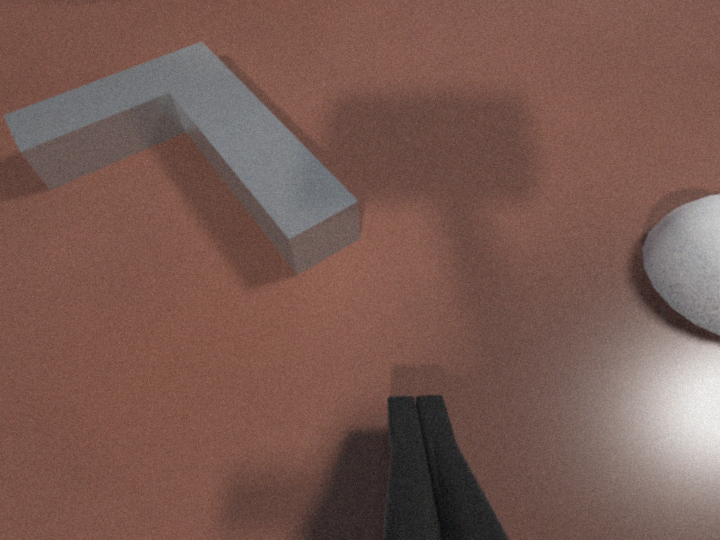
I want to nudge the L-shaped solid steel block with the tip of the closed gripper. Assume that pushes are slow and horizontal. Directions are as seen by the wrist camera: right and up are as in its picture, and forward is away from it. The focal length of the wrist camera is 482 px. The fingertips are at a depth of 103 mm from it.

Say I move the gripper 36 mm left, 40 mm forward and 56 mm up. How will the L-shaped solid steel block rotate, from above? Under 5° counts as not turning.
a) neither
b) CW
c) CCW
c
